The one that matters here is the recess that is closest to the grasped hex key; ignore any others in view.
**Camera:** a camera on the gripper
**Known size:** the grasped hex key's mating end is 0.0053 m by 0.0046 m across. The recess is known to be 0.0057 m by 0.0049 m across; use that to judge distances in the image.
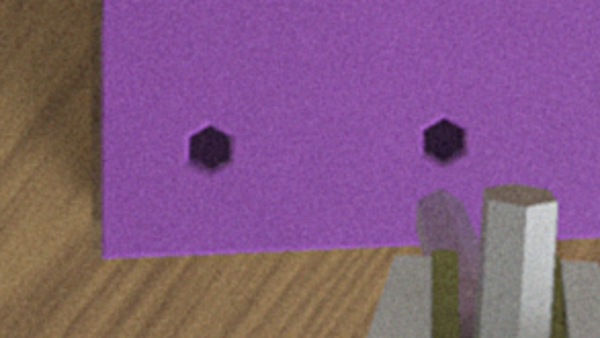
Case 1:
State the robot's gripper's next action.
Tilt the grasped hex key's tail end 2 degrees left, pivoting on its tip. Roll it 4 degrees counterclockwise, as seen from its tail end. Move the grasped hex key 2.5 mm right and 0.8 mm to the near side. Then guide it straight in.
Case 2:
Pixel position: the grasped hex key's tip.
(438, 212)
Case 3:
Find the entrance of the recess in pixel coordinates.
(443, 141)
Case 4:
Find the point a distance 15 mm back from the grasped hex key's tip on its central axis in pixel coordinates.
(457, 267)
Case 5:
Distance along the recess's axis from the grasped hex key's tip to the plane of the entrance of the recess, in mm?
21.8 mm
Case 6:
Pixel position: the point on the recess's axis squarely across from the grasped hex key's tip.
(460, 198)
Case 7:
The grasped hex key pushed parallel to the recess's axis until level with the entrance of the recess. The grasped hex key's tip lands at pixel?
(425, 153)
